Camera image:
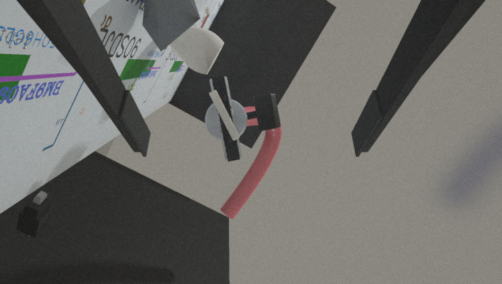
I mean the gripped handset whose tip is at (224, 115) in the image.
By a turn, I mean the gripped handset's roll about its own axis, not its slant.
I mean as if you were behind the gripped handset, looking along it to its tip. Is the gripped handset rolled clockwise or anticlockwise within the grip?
clockwise
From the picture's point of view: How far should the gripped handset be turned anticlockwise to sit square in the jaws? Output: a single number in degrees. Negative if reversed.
-16.1
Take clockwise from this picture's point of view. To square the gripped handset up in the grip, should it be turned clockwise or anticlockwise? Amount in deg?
clockwise, 16.1 degrees
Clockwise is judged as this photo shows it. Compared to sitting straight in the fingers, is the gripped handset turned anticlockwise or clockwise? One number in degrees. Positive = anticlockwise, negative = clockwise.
16.1
